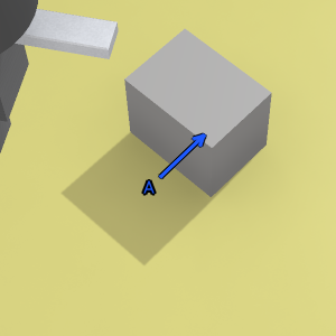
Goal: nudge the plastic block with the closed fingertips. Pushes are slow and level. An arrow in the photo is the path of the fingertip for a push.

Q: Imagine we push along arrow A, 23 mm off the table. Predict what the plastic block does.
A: It slides, and turns counterclockwise by about 25° (seen from above).
